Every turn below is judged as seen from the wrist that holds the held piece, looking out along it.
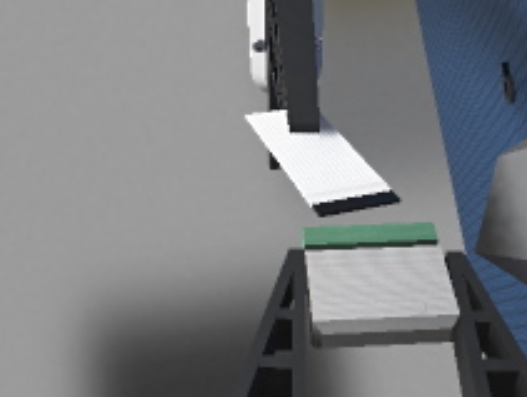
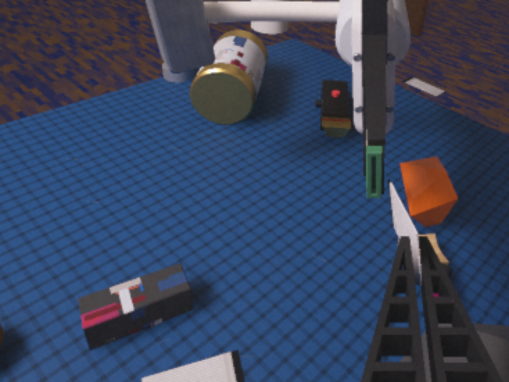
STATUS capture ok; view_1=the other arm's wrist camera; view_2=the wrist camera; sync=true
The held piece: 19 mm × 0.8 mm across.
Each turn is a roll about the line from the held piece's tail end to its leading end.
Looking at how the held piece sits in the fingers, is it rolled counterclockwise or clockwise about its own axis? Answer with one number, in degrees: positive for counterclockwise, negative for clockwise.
+6
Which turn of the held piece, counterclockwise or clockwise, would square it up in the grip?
clockwise
